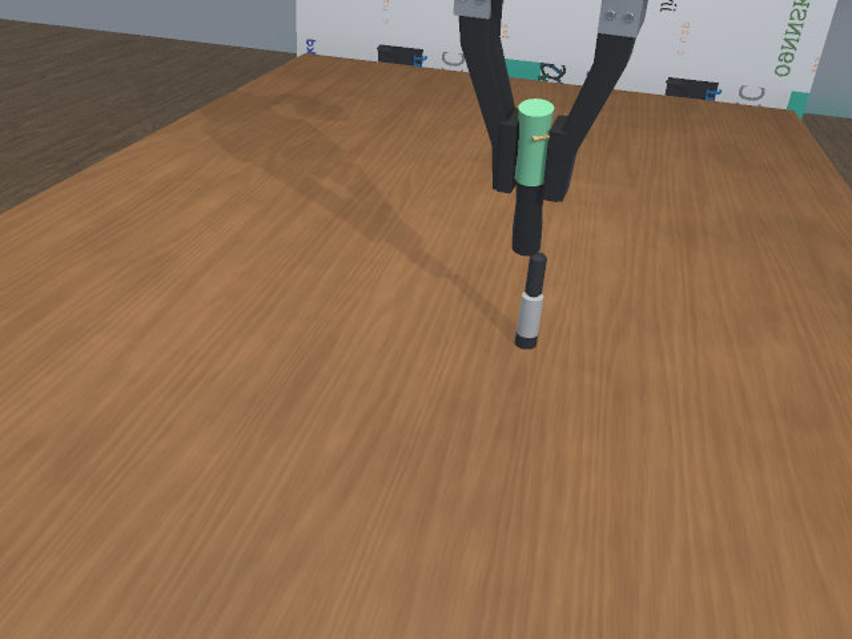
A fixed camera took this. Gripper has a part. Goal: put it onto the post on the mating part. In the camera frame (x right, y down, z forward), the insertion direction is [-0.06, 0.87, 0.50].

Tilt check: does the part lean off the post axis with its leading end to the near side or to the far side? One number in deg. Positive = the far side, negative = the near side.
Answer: 15
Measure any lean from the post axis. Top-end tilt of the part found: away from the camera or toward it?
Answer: The top end is tilted 15° toward the camera.
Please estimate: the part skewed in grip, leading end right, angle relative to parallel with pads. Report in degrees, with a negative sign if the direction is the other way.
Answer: 0
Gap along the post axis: 2.4 mm
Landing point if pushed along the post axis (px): [525, 251]
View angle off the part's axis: 51°
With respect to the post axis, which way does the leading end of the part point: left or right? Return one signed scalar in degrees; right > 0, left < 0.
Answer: 3
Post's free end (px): [538, 254]
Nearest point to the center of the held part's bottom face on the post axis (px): [539, 250]
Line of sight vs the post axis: 66°
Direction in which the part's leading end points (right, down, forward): [0.03, 0.72, 0.69]
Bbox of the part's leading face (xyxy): [511, 238, 540, 256]
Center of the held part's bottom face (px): [526, 247]
